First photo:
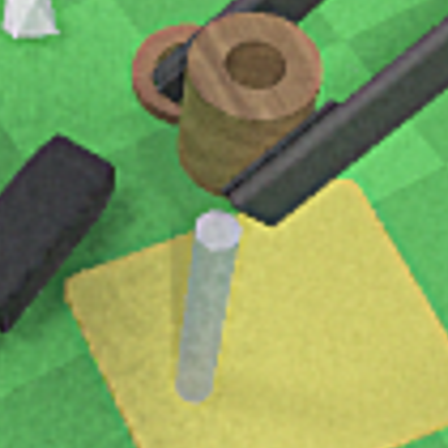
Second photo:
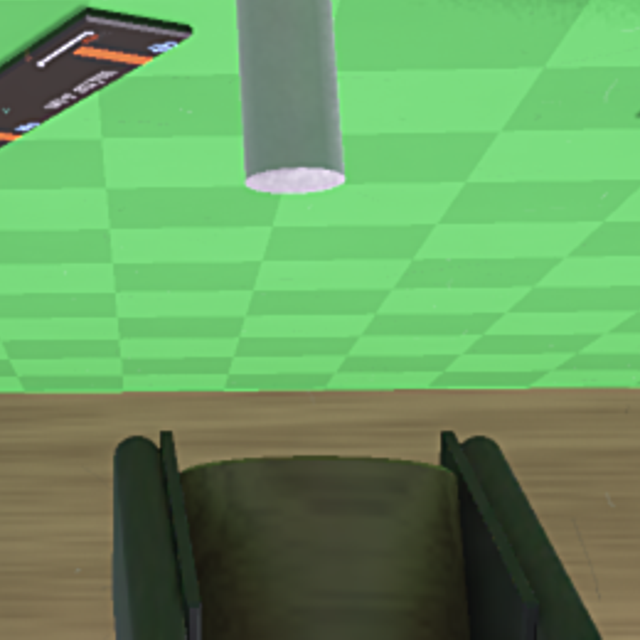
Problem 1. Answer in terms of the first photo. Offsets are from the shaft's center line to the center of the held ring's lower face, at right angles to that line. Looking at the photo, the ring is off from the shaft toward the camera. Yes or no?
No
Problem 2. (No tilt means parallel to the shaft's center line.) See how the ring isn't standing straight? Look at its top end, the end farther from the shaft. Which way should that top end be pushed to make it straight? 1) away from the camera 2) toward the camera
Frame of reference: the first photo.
2
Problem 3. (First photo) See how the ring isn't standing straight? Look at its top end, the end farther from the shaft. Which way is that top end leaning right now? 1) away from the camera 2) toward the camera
1
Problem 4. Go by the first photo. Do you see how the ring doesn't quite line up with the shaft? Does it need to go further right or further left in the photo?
It needs to go further left.
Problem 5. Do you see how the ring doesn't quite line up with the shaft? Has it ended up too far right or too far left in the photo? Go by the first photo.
It's ended up too far right.
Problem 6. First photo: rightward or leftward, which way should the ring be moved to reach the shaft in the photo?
leftward
